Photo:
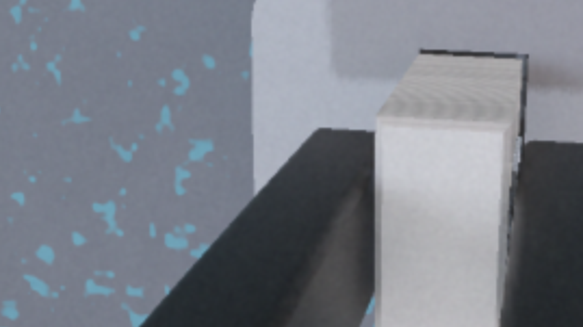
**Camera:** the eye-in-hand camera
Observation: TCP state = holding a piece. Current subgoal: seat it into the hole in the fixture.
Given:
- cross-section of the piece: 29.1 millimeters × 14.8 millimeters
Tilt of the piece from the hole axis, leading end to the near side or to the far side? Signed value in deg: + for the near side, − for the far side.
0.0
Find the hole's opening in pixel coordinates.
(470, 152)
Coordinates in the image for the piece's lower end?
(467, 152)
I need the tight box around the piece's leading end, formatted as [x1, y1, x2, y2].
[421, 59, 515, 242]
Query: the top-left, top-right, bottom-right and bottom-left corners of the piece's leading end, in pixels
(426, 59), (515, 64), (507, 242), (421, 237)
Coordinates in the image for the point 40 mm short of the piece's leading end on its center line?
(440, 247)
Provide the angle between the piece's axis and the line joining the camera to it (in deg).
15.9 degrees
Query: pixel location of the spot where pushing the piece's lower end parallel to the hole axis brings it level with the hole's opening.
(467, 152)
